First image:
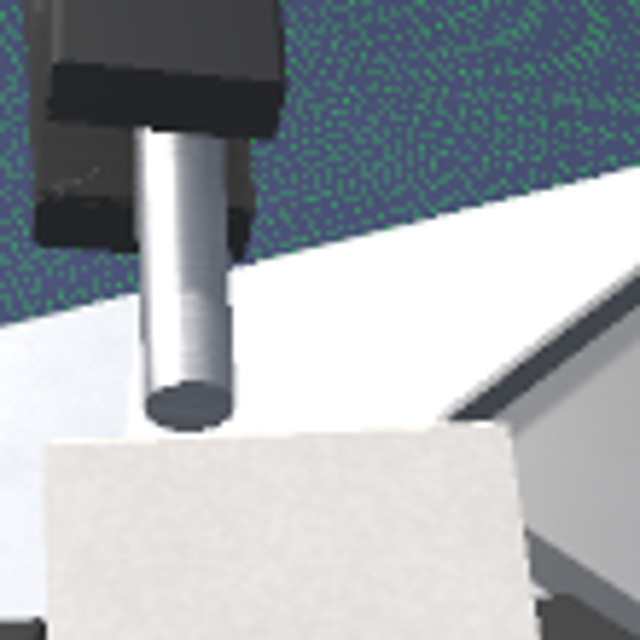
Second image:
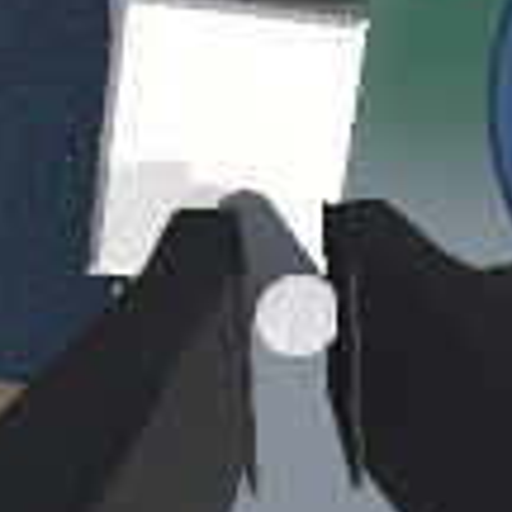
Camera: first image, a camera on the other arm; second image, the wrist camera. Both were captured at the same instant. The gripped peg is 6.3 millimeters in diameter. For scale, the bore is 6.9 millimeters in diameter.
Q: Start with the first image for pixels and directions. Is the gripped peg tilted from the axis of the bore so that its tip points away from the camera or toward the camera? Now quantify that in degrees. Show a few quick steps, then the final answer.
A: Tip at (189, 407)
20 mm back along its center line: (180, 174)
If it were straight, that would be at (178, 184)
The difference has a component of 10.5 px toward the camera
At about 9.84 px/mm, that's 10.5 / 9.84 = 1.1 mm
Its rear end leans asin(1.1 / 20) = 3° that way, so its tip points away from the camera
Final answer: Away, 3°
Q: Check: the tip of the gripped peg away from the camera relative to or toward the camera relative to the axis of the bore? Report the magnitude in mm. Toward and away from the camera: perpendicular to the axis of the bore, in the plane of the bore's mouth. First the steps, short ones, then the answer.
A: The first image: tip at (189, 407), bore at (168, 539)
The second image: tip at (244, 223), bore at (209, 217)
Let g be the gap along the axis, d the offset away from the first image's camera, and s the offset to the right in the first image
s ≈ 1.9 mm
In the first image it looks 8.9 mm out along the axis: 0.84 g - 0.54 d = 8.9
In the second image it looks 3.0 mm across the axis (right is positive): -0.93 d + 0.36 s = 3.0
Solving: g = 9.0 mm, d = -2.5 mm
Final answer: Toward, 2.5 mm
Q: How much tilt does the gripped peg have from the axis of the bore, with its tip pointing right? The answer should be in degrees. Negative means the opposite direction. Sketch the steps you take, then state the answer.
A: Tip at (189, 407)
20 mm back along its center line: (180, 174)
If it were straight, that would be at (178, 184)
The difference has a component of 2.2 px right
At about 13.82 px/mm, that's 2.2 / 13.82 = 0.2 mm
Its rear end leans asin(0.2 / 20) = 1° that way, so its tip points left
Final answer: -1
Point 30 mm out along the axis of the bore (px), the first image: (153, 199)
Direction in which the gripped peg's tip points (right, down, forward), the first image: [0.04, 0.92, -0.39]
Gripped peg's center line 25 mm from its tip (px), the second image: (288, 297)
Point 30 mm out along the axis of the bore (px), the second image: (231, 303)
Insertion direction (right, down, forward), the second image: [-0.07, -0.28, 0.96]
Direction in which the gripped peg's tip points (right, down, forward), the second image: [-0.12, -0.28, 0.95]
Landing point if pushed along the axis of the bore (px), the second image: (237, 202)
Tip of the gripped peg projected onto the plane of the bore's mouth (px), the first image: (195, 517)
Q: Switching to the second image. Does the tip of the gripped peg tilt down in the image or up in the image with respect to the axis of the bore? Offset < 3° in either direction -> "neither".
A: neither
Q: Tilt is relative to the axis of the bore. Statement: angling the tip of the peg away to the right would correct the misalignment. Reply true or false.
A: true
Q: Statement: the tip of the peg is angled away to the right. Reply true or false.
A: false
